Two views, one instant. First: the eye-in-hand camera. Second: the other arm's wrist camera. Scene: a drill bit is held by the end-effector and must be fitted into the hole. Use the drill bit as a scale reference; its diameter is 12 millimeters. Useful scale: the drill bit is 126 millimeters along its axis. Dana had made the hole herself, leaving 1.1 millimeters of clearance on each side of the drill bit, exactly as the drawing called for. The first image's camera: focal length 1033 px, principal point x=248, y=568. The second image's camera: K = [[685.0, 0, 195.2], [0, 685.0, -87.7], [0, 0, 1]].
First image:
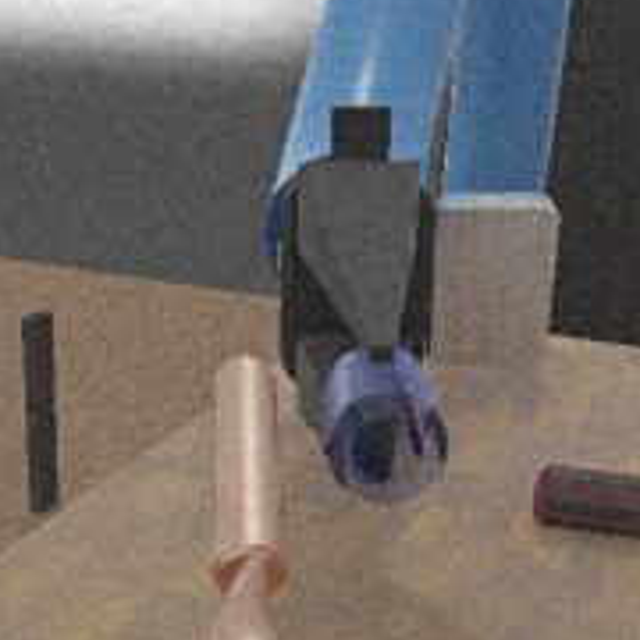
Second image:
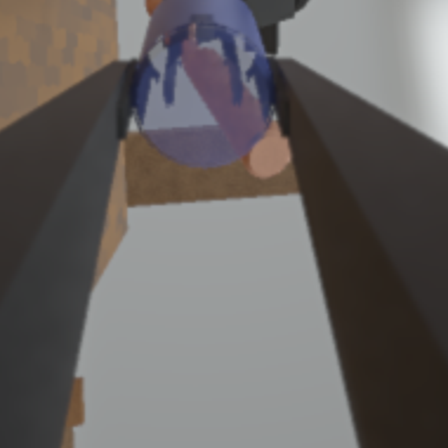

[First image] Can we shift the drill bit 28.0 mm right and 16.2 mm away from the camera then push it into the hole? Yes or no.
No. Tilt the drill bit's tail end 3° left and 15° toward the camera, pivoting on its leading end. Then make that move, and guide it straight in.

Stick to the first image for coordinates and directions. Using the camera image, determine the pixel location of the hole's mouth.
x=387, y=449

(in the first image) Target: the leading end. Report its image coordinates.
x=244, y=381

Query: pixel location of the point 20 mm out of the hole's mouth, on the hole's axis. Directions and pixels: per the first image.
x=394, y=488

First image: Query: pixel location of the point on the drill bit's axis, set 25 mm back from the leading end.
x=246, y=457

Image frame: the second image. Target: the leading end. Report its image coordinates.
x=269, y=156

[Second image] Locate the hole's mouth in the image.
x=202, y=38

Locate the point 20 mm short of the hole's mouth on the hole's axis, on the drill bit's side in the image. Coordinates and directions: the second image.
x=201, y=15

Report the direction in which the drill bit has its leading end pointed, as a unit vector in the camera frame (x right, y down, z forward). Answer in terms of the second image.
[0.26, 0.16, -0.95]

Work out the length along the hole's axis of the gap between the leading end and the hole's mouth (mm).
2.4

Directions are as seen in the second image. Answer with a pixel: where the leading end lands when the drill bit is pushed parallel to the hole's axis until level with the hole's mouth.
x=270, y=161

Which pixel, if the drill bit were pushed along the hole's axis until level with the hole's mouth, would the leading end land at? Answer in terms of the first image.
x=245, y=377

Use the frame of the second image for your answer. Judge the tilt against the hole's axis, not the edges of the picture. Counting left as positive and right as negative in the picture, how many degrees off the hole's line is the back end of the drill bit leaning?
15°

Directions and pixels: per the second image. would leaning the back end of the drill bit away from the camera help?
yes

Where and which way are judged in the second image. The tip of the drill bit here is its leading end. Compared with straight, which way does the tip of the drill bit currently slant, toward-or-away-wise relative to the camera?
Away from the camera
